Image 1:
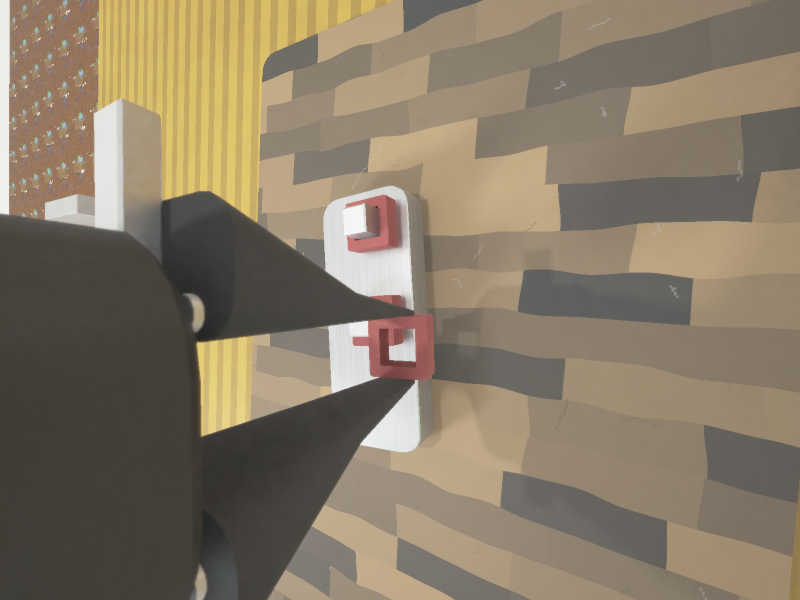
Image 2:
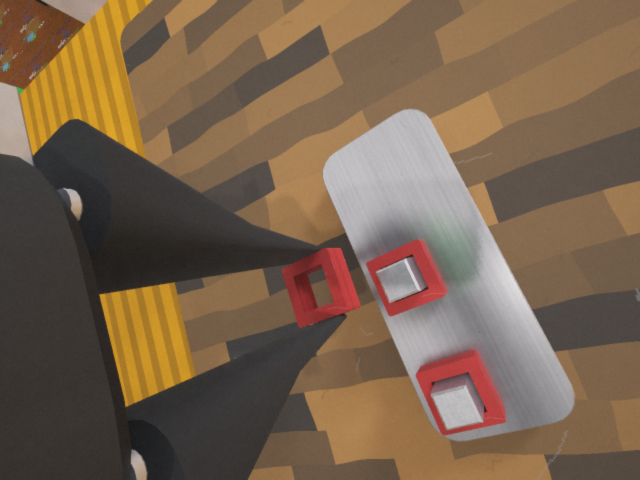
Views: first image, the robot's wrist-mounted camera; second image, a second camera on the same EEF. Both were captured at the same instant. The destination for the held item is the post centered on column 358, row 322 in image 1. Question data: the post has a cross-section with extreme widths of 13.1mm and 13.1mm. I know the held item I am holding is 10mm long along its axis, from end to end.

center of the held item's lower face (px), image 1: (405, 343)
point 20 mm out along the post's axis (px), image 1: (330, 325)
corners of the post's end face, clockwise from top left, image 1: (348, 310), (368, 309), (369, 334), (349, 334)
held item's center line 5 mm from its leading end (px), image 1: (401, 345)
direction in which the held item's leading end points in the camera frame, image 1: [0.35, -0.07, 0.93]
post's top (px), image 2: (397, 281)
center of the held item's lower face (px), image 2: (326, 286)
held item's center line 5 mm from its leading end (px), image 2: (319, 287)
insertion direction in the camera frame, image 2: [0.45, 0.01, 0.89]
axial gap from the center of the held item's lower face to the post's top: 3.9 mm
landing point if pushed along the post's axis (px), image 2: (330, 285)
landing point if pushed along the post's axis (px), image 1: (409, 342)
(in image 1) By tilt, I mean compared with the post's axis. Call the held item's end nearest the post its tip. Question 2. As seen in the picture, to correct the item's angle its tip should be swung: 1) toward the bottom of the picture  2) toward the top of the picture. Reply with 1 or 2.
1
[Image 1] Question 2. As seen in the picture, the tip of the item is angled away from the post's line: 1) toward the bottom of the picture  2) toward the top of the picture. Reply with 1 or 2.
2
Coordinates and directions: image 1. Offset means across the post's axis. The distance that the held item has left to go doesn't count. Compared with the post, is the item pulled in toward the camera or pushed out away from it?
Pulled in
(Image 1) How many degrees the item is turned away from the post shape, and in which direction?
3° clockwise
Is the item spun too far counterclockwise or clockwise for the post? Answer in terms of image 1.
Clockwise
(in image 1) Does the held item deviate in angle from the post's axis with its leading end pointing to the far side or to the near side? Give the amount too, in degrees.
8° to the far side
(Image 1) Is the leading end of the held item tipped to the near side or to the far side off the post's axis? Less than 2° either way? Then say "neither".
far side
